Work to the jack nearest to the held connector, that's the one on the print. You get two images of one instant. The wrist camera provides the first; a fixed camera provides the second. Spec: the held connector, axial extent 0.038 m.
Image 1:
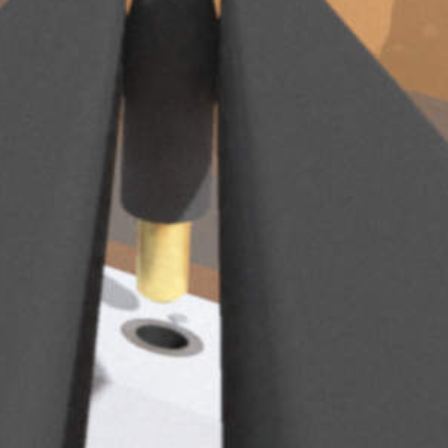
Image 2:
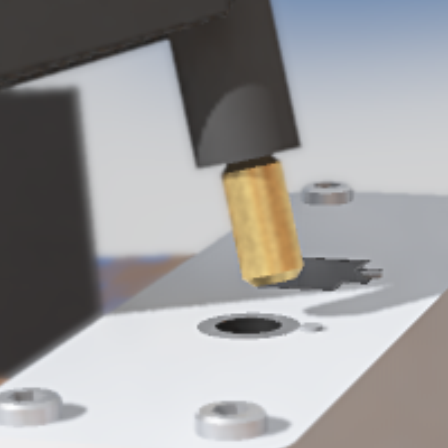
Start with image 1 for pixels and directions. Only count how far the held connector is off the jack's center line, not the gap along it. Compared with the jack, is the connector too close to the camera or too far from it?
Too far
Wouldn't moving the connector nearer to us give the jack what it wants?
Yes
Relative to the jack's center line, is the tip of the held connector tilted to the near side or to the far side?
far side
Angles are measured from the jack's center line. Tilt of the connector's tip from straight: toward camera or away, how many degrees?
Away, 11.5°
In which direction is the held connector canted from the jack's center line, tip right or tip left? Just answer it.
right
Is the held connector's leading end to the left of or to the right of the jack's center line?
left
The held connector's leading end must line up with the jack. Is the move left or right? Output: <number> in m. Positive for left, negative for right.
-0.0011
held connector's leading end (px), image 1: (161, 293)
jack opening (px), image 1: (162, 337)
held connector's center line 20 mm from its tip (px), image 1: (168, 123)
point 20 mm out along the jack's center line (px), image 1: (201, 156)
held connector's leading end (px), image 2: (275, 281)
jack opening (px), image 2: (248, 326)
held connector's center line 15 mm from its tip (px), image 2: (239, 113)
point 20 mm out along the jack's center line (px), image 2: (243, 99)
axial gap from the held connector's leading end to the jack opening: 0.0037 m
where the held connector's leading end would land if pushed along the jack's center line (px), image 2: (276, 322)
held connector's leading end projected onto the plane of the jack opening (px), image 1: (154, 326)
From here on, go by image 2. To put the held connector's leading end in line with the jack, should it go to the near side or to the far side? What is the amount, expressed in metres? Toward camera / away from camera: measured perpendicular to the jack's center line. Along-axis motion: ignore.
near side, 0.0009 m
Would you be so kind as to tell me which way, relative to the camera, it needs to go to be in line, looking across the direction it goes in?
Toward the camera
